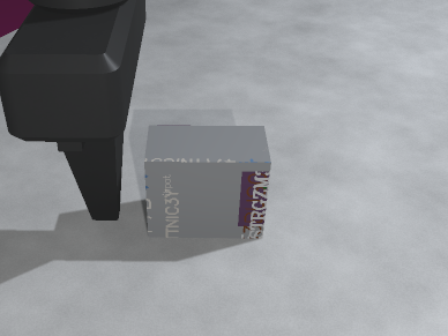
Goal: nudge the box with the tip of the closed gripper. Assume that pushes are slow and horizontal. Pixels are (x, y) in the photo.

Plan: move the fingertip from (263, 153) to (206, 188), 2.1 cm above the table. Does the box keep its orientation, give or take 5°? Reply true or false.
false
